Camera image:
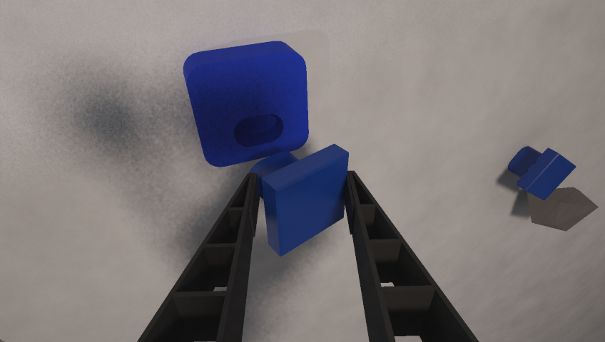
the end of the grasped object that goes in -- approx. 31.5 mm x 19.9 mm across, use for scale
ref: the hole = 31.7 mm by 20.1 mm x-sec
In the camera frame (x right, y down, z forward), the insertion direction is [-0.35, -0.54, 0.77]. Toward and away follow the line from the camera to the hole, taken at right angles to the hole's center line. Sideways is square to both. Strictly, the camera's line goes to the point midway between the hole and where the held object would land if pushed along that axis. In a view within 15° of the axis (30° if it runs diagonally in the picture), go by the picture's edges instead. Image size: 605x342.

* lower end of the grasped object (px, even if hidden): (270,169)
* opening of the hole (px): (259,130)
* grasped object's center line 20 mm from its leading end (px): (291,187)
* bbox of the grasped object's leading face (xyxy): [248, 152, 290, 187]
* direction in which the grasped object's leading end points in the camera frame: [-0.62, -0.46, 0.63]
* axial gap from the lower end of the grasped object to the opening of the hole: 31.0 mm
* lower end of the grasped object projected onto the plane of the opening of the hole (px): (256,143)
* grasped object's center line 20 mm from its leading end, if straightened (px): (281,190)

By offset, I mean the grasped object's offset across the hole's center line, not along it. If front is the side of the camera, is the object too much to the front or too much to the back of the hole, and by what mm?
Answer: Too much to the back, 7.5 mm.

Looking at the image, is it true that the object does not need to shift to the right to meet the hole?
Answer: No

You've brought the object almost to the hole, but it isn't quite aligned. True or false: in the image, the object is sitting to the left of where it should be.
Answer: True

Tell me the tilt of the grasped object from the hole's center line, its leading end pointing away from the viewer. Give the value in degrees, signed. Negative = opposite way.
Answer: -8
